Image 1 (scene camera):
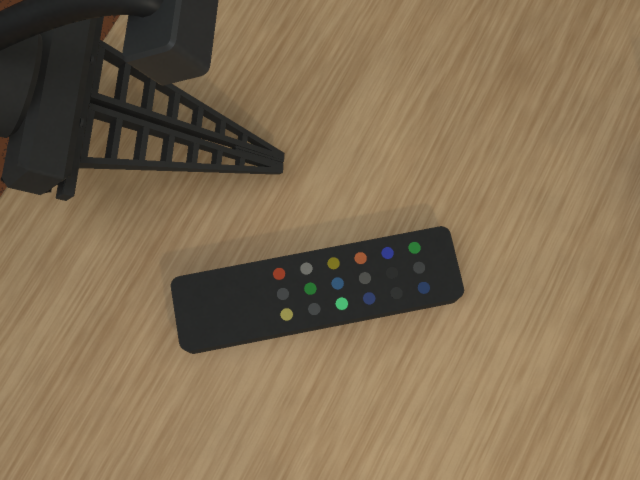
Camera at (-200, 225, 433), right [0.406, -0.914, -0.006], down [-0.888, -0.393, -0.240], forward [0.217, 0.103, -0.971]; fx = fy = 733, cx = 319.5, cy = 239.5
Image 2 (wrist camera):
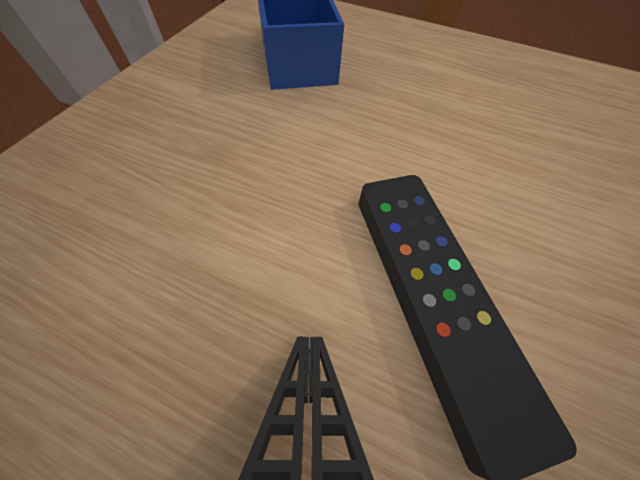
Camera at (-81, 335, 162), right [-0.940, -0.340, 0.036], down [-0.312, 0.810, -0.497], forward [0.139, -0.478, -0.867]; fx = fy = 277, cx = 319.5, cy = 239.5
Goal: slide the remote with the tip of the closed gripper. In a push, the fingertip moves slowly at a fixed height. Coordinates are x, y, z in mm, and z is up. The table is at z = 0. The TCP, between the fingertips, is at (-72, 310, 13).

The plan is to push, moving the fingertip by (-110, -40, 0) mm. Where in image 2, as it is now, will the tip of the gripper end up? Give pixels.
(531, 340)

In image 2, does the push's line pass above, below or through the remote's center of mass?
Below it

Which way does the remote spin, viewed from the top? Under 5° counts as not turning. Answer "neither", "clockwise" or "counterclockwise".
counterclockwise

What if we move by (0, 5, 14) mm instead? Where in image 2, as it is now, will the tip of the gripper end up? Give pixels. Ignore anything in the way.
(305, 345)
